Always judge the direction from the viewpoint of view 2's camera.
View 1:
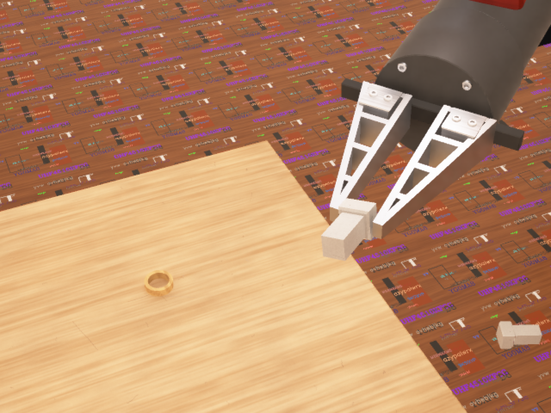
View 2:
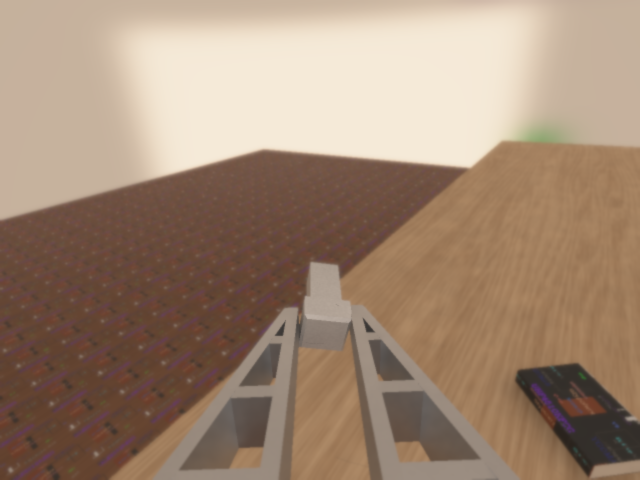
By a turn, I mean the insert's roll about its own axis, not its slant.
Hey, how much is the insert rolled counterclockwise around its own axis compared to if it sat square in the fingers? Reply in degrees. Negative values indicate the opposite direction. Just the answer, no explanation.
-11

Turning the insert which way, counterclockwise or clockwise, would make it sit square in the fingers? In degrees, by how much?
11° counterclockwise
